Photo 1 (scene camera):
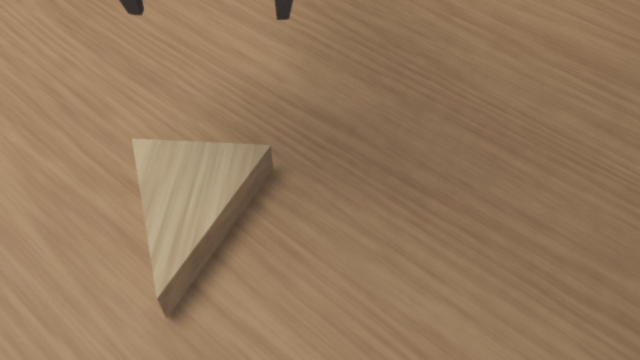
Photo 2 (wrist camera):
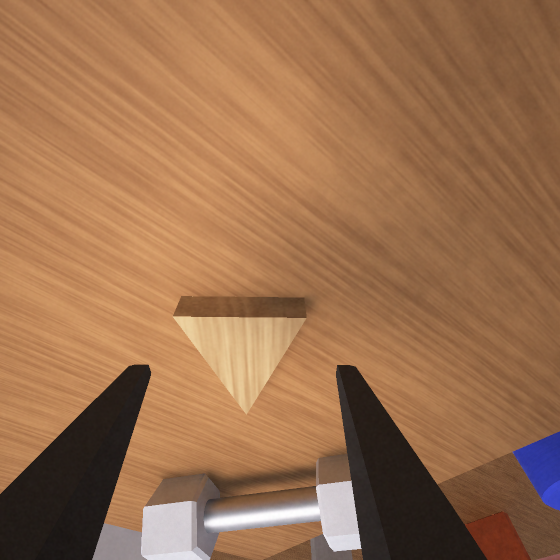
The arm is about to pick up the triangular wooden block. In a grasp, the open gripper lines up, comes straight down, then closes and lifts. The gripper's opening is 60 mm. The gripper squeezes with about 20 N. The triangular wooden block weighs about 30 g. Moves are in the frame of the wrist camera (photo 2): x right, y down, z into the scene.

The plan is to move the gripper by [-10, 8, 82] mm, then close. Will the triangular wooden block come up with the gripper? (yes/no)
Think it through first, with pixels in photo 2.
Open fingertips: [191, 342] and [294, 342]
Their height above the table: 8 mm
Way in: clear.
The fingers overlap it by 9 mm from their tips.
Width at the pads: 49 mm
Once gripped, the pads press on it about 20° from head-on.
Weight: about 30 g
Center of mass: [243, 344], 1 mm horizontally from the middle of where it's gripped
The pads can hold that.
Answer: yes

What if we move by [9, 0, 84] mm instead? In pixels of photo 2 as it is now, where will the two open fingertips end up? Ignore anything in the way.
[224, 328] and [325, 328]

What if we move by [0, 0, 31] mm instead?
[180, 347] and [323, 348]

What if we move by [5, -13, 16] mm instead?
[182, 320] and [342, 320]

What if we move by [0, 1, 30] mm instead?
[180, 350] and [323, 351]
